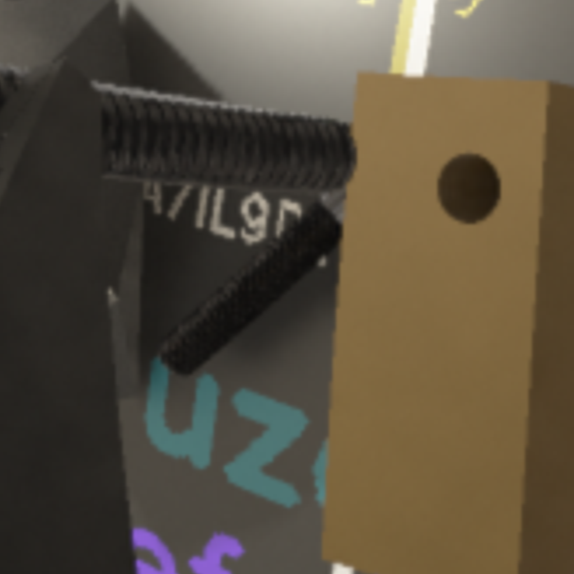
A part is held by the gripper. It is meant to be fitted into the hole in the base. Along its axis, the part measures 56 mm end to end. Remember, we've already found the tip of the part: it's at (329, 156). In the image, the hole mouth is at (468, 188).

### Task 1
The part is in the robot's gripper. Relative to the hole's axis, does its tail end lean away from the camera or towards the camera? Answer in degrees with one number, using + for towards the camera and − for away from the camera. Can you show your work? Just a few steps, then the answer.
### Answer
If it were straight, the part would be seen about 37° from end-on
It's seen about 41° from end-on
Its tail end leans 41 - 37 = 4° away from the camera, so its tip points towards the camera
=> -4
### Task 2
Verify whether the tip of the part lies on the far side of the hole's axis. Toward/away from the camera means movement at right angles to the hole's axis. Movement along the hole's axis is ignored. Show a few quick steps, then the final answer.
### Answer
Tip at (329, 156), hole at (468, 188)
Gap along the axis ≈ 24.2 mm
Pushed straight in, it lands at (454, 168)
Its miss has a component of 15.5 px away from the camera
Scale that way ≈ 7.51 px/mm
Offset = 15.5 / 7.51 = 2.1 mm
=> Yes
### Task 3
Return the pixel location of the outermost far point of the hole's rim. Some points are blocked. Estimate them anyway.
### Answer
(437, 186)
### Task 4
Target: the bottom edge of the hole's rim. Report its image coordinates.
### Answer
(466, 223)
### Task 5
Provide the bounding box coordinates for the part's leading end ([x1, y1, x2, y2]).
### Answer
[300, 118, 358, 193]
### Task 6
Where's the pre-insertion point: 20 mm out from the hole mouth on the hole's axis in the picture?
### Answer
(368, 182)
